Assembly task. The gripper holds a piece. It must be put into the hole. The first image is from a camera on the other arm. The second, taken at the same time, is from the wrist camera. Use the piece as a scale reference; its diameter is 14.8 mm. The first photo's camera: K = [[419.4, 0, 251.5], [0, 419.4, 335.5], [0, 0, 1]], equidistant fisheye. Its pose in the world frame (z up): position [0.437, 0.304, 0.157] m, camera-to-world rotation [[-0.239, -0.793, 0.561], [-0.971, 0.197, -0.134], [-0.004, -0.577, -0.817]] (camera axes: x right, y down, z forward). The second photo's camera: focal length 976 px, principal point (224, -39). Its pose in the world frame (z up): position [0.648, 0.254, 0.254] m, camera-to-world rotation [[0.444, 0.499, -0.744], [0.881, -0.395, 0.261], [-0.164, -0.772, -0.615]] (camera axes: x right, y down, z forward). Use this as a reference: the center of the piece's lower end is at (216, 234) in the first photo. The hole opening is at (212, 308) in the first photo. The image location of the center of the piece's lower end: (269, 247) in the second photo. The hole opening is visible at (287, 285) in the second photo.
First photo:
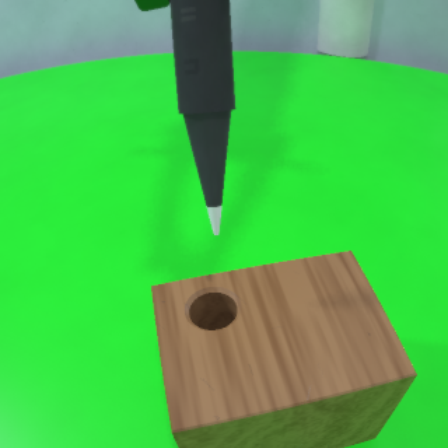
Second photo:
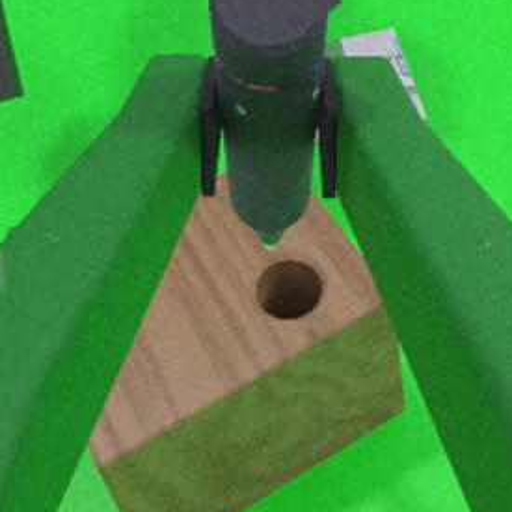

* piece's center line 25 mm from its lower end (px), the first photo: (209, 148)
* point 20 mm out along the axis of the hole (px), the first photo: (207, 263)
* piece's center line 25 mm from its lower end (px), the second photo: (269, 209)
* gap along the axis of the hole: 25.4 mm
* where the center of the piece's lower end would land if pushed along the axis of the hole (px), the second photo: (284, 313)
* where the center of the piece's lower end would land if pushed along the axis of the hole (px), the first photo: (221, 292)
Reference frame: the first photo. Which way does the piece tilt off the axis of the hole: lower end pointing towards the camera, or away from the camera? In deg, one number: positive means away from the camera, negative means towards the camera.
-20
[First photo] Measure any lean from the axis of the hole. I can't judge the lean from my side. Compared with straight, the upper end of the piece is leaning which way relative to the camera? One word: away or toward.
away
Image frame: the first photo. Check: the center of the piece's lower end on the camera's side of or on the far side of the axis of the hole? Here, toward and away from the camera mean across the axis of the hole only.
far side
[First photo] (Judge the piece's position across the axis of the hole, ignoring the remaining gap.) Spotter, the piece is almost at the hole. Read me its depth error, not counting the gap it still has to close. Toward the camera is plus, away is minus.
-6.1 mm
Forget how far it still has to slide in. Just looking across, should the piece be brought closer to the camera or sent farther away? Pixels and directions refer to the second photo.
farther away
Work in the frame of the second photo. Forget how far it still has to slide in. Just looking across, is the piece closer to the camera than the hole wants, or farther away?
closer
